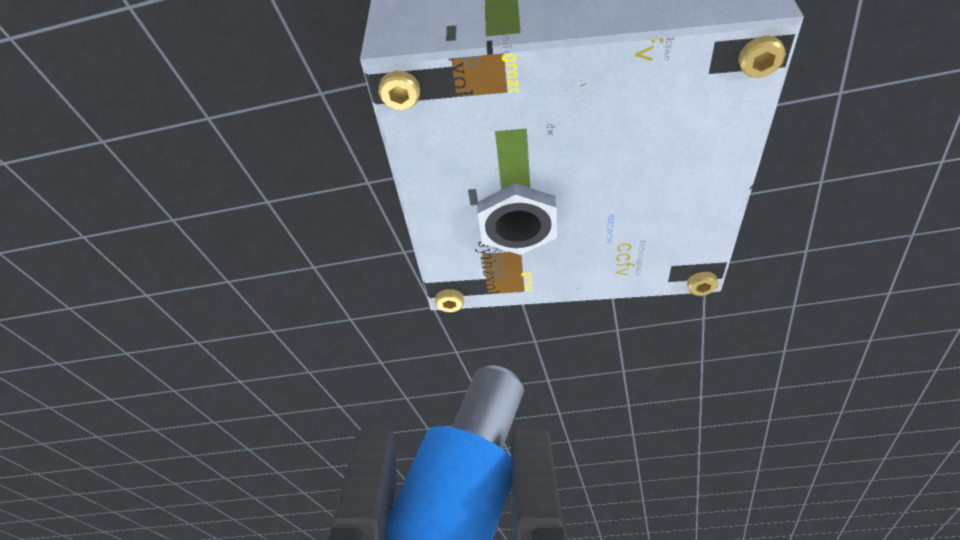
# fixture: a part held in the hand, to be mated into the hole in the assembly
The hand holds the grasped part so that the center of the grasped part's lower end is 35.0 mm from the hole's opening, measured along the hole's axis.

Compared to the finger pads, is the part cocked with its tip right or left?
Right
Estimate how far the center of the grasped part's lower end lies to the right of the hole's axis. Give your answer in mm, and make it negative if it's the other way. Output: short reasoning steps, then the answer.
Tip at [501, 375], hole at [518, 226]
Gap along the axis ≈ 35.0 mm
Pushed straight in, it lands at [497, 221]
Its miss has a component of 20.7 px left
Scale that way ≈ 4.99 px/mm
Offset = 20.7 / 4.99 = 4.1 mm
So: -4.1
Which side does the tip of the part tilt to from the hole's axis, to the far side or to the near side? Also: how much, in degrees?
1 degree to the near side
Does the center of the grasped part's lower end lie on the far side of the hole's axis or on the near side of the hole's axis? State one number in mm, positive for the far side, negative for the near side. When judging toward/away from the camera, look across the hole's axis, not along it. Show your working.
Tip at [501, 375], hole at [518, 226]
Gap along the axis ≈ 35.0 mm
Pushed straight in, it lands at [497, 221]
Its miss has a component of 5.9 px to the near side
Scale that way ≈ 3.39 px/mm
Offset = 5.9 / 3.39 = 1.7 mm
So: -1.7
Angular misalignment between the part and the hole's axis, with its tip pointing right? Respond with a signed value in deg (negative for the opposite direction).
21
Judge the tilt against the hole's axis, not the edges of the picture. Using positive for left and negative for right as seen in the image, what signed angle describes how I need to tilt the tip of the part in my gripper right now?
21°
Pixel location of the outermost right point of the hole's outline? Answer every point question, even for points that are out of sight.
[541, 225]
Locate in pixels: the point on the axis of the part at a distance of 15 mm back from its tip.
[468, 457]
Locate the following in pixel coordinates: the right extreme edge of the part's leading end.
[518, 381]
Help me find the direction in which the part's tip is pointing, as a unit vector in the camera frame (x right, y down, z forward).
[0.36, -0.75, 0.56]
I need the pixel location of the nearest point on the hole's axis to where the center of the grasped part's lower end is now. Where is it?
[526, 380]
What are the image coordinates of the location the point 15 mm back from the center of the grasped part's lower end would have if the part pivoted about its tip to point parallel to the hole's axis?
[504, 462]
